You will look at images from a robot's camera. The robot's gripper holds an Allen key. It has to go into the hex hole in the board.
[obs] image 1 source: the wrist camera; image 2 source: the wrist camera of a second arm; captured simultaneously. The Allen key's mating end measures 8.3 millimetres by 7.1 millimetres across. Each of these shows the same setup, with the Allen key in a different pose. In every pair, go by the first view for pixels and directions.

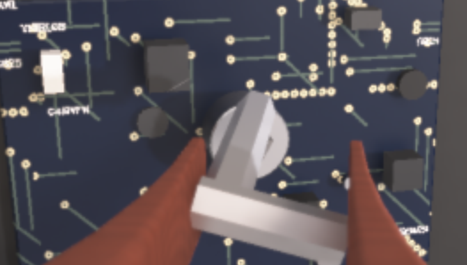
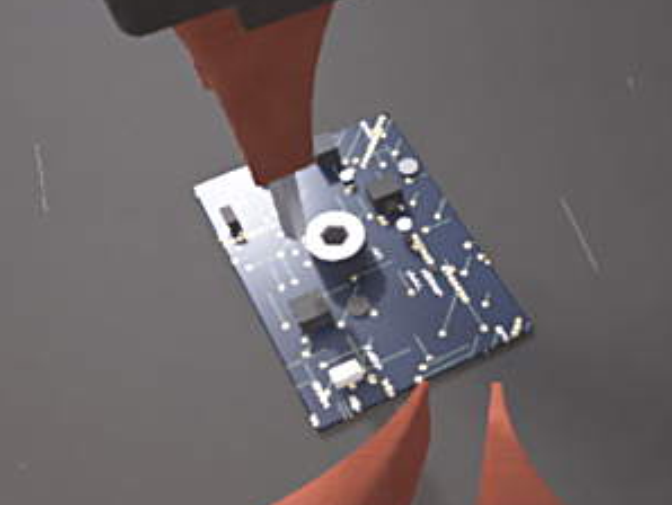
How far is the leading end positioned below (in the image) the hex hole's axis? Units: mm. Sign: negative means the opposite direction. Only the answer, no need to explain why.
-11.1
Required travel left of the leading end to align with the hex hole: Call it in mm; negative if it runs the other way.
-0.4
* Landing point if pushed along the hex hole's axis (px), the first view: (247, 95)

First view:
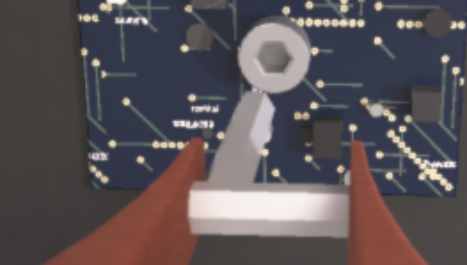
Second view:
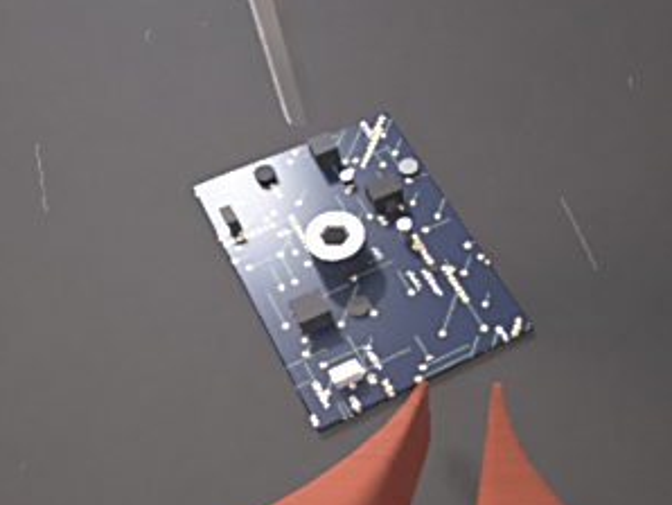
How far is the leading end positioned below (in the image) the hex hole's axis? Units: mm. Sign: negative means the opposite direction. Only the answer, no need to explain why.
0.0
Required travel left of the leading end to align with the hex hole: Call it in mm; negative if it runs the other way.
0.0
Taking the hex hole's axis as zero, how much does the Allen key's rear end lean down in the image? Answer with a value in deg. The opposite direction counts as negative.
0
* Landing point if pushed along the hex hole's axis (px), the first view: (273, 59)

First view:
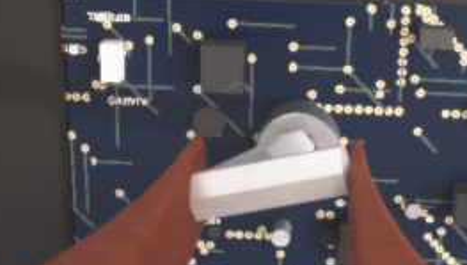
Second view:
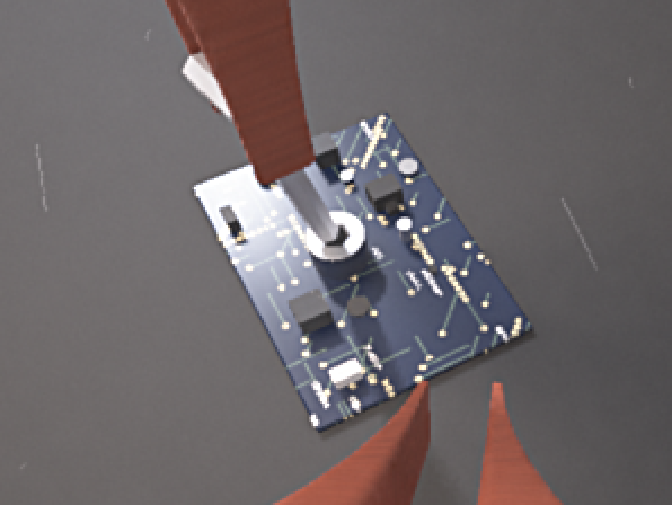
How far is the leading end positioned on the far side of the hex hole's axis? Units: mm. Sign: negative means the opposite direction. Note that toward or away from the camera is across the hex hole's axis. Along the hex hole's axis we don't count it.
-2.3
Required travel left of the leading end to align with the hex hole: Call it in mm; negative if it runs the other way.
-0.3
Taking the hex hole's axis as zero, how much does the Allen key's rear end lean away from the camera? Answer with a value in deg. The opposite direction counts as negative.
-10
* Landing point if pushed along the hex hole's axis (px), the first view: (297, 144)

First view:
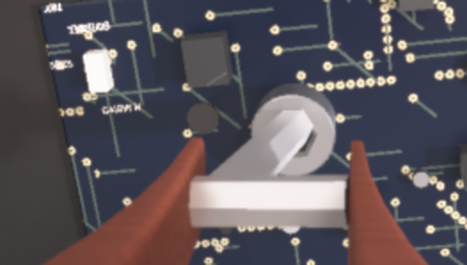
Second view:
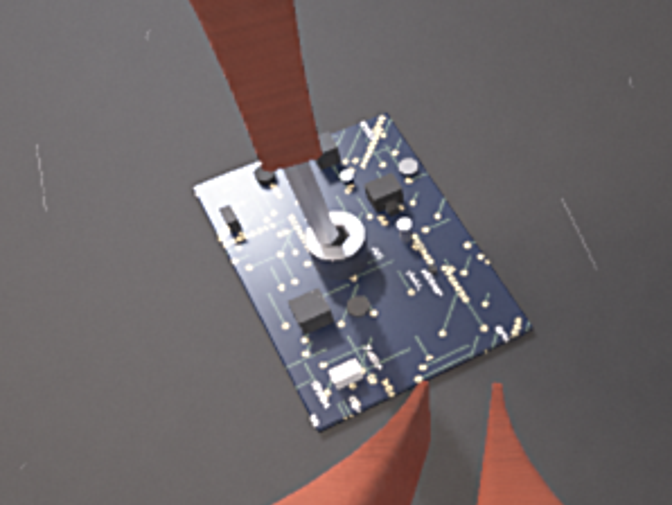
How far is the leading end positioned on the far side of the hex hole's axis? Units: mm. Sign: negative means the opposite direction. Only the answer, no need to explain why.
-2.7
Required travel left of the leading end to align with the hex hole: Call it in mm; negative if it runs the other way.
0.0
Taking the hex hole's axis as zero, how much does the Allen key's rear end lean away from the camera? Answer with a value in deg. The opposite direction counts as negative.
-3
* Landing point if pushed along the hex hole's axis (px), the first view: (295, 125)
